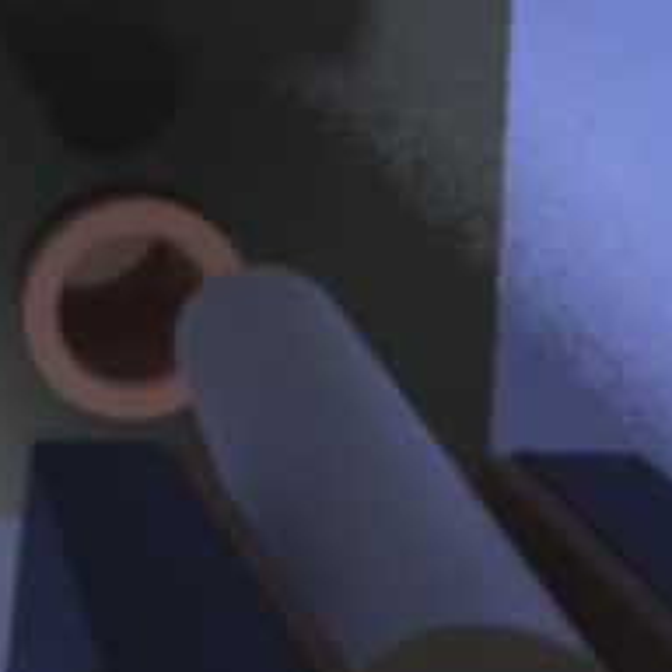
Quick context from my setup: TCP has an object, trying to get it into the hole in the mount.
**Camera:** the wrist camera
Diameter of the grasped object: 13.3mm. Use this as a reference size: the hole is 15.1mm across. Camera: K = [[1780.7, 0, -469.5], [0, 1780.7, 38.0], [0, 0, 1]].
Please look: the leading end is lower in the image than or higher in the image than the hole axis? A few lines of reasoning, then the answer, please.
Leading end at (259, 343), hole at (136, 310)
Gap along the axis ≈ 28.2 mm
Pushed straight in, it lands at (146, 253)
Its miss has a component of 58.0 px toward the top of the picture
Scale that way ≈ 9.91 px/mm
Offset = 58.0 / 9.91 = 5.9 mm
Answer: Higher
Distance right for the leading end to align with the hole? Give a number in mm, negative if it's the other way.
-0.7
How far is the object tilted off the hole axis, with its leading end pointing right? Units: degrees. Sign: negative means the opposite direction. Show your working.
Leading end at (259, 343)
50 mm back along its center line: (408, 616)
If it were straight, that would be at (621, 634)
The difference has a component of 201.7 px left
At about 18.42 px/mm, that's 201.7 / 18.42 = 11.0 mm
Its tail end leans asin(11.0 / 50) = 13° that way, so its leading end points right
Answer: 13
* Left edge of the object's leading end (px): (174, 338)
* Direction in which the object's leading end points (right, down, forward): [0.23, -0.13, 0.96]
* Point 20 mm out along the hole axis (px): (211, 379)
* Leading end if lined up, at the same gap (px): (247, 412)
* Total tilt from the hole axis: 13 deg
